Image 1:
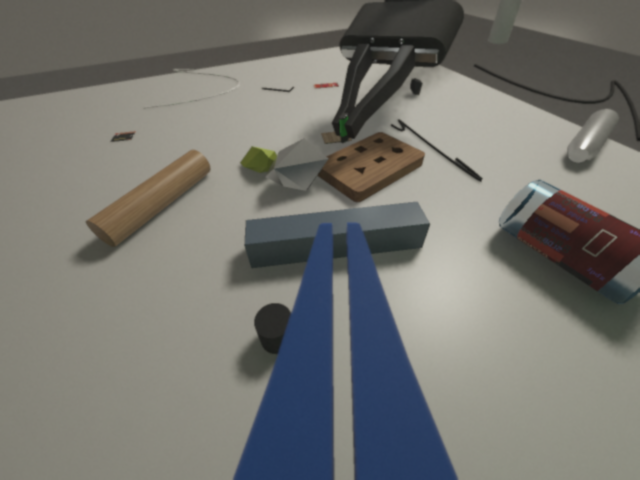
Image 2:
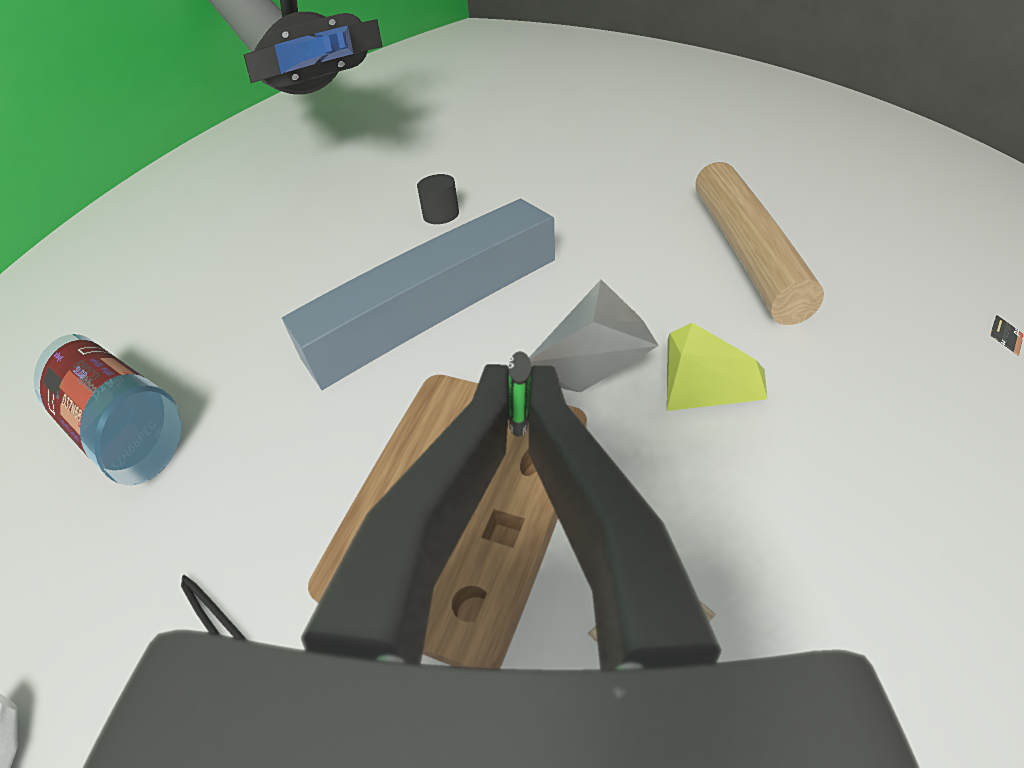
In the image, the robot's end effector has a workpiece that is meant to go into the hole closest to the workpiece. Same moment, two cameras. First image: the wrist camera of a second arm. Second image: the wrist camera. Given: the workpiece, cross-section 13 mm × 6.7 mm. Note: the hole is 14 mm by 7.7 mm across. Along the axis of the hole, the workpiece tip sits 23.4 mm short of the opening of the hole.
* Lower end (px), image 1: [344, 140]
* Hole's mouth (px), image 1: [341, 158]
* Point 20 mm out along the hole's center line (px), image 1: [342, 142]
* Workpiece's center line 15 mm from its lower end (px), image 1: [344, 126]
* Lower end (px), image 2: [518, 421]
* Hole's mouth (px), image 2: [531, 460]
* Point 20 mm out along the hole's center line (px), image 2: [529, 429]
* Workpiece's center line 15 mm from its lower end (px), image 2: [519, 392]
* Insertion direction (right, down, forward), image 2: [0.06, 0.65, 0.76]
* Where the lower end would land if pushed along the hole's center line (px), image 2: [522, 458]
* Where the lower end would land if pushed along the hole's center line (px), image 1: [344, 159]
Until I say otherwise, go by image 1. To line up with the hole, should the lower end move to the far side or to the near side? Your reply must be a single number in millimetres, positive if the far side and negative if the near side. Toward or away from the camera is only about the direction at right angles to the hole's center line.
2.4
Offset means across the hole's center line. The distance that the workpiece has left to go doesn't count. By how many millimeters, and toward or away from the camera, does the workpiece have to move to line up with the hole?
2.4 mm away from the camera.
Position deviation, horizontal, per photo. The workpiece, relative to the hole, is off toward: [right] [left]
Right
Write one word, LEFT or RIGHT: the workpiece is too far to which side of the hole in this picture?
RIGHT
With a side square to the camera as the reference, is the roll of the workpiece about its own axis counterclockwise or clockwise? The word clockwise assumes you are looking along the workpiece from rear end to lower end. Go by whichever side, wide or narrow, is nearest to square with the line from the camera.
Clockwise
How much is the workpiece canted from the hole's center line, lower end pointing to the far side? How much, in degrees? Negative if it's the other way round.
0
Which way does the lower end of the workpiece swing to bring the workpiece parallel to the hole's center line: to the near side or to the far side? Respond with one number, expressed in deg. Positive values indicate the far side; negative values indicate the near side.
0
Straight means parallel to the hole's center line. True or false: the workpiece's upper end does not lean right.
true
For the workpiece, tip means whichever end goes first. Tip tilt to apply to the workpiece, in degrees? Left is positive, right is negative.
+5°
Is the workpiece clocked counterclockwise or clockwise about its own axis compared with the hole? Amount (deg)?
Counterclockwise, 19 degrees
